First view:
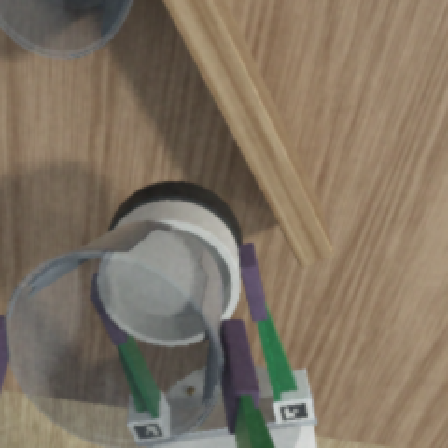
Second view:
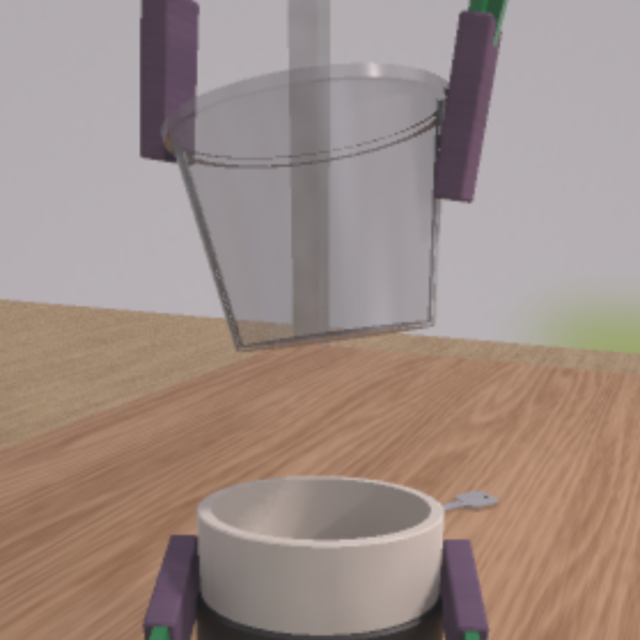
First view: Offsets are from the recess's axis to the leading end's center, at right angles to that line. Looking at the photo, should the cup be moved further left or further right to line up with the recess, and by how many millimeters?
Further right, 5 mm
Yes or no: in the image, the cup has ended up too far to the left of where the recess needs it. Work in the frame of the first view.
Yes
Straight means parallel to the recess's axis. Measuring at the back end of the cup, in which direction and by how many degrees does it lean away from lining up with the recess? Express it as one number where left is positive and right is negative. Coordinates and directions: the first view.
+10°
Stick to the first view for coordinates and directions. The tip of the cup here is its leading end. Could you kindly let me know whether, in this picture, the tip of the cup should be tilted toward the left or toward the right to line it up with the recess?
The tip should be tilted toward the left.
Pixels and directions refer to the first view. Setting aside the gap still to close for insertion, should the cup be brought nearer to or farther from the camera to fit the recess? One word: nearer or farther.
farther
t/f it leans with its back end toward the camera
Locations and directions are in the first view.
true
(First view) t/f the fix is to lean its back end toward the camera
false
